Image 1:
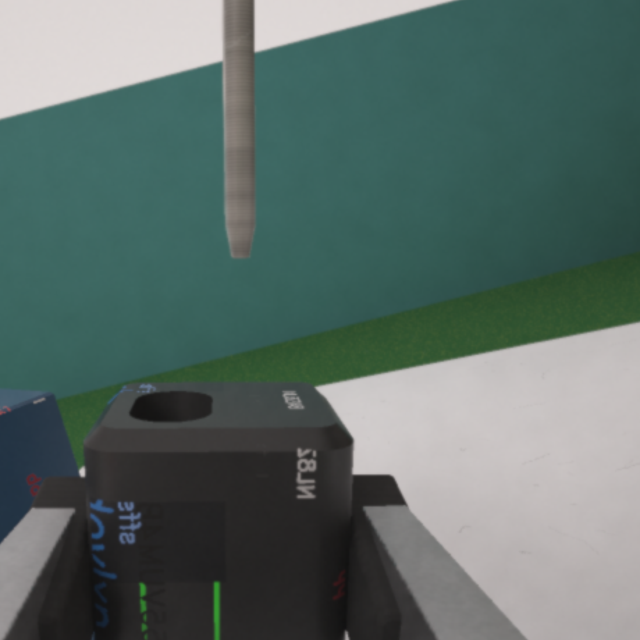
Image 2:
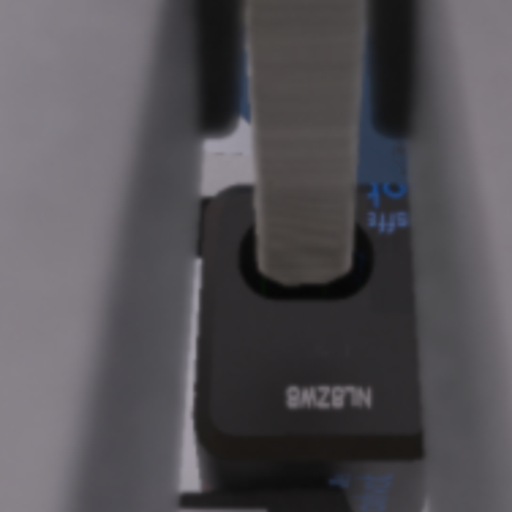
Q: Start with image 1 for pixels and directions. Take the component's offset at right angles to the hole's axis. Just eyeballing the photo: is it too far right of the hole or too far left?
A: It's too far right.
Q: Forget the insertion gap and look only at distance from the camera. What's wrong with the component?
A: Too close to the camera.
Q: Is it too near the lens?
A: Yes
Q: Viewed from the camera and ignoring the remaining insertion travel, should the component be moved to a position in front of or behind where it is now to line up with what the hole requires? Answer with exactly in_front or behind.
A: behind
